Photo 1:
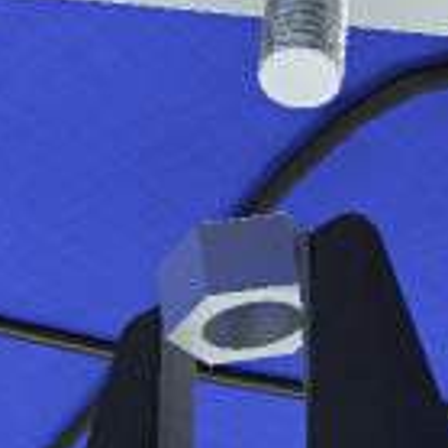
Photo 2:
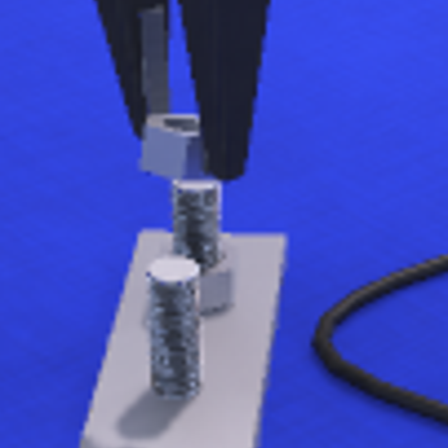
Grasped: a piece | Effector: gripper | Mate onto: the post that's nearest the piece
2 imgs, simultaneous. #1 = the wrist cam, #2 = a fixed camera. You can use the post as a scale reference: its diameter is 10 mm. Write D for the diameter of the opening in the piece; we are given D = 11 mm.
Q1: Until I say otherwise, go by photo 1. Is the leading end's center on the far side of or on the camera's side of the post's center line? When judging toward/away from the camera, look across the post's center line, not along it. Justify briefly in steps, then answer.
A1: Photo 1: leading end at (240, 255), post at (299, 79)
Photo 2: leading end at (185, 170), post at (173, 268)
Let g be the gap along the axis, d the offset away from photo 1's camera, and s the offset to the right in photo 1
s ≈ -4.4 mm
In photo 1 it looks 18.9 mm out along the axis: 0.71 g + 0.7 d + 0.01 s = 18.9
In photo 2 it looks 2.7 mm across the axis (right is positive): 0.99 d + 0.15 s = 2.7
Solving: g = 23.3 mm, d = 3.4 mm
=> far side
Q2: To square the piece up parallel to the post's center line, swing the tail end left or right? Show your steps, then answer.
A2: Leading end at (240, 255)
10 mm back along its center line: (255, 338)
If it were straight, that would be at (231, 332)
The difference has a component of 24.7 px right
At about 9.64 px/mm, that's 24.7 / 9.64 = 2.6 mm
Its tail end leans asin(2.6 / 10) = 15° that way, so its leading end points left
=> left
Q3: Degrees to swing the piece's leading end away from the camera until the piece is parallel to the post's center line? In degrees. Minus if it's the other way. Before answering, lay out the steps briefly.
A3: If it were straight, the piece would be seen about 53° from end-on
It's seen about 61° from end-on
Its tail end leans 61 - 53 = 8° away from the camera, so its leading end points towards the camera
=> 8
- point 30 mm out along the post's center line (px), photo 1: (278, 293)
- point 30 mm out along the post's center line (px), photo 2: (169, 126)
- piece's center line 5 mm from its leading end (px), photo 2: (189, 144)
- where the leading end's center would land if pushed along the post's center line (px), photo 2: (188, 281)
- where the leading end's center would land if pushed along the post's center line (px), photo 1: (259, 96)
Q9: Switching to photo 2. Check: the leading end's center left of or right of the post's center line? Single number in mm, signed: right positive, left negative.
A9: 2.7
